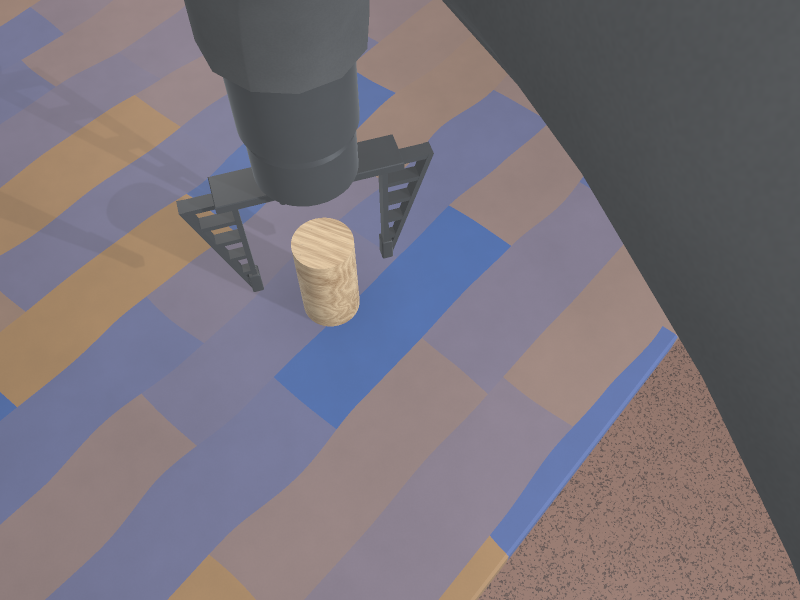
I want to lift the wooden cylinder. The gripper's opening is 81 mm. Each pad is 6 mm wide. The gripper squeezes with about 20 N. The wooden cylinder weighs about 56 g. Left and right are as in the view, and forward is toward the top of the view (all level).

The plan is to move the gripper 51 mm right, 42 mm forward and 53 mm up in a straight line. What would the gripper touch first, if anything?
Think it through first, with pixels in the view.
Path of the gripper's tip: [322, 269] to [399, 167]
Height above the table: 48 mm to 101 mm
After 33 mm, a finger hits the wooden cylinder at [291, 246].
Answer: The wooden cylinder
